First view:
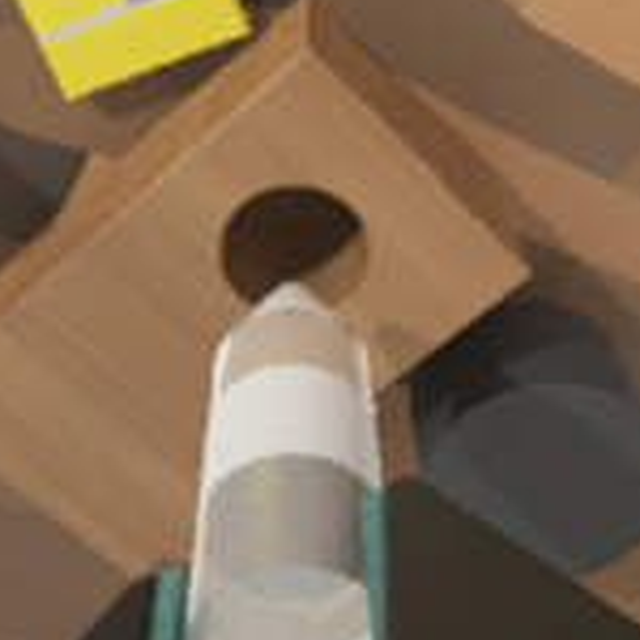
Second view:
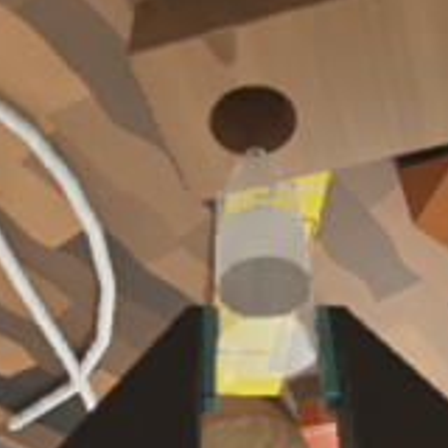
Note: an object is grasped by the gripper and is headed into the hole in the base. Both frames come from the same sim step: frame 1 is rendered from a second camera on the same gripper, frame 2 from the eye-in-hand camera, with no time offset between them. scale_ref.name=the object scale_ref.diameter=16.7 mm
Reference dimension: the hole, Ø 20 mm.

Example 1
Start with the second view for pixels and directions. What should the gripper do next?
It's lined up and straight, so guide it straight in.
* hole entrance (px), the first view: (294, 252)
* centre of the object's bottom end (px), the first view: (292, 297)
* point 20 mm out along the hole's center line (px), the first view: (294, 341)
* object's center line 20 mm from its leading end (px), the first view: (292, 402)
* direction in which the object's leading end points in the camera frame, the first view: [-0.02, -0.35, 0.94]
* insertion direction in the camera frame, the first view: [-0.01, -0.34, 0.94]
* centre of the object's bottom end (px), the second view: (255, 154)
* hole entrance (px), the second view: (253, 122)
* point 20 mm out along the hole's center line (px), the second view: (256, 179)
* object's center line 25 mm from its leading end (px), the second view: (260, 237)
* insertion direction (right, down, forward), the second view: [-0.02, -0.65, 0.76]
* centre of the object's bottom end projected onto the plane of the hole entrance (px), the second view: (253, 123)
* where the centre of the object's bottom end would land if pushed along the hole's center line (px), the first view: (293, 250)
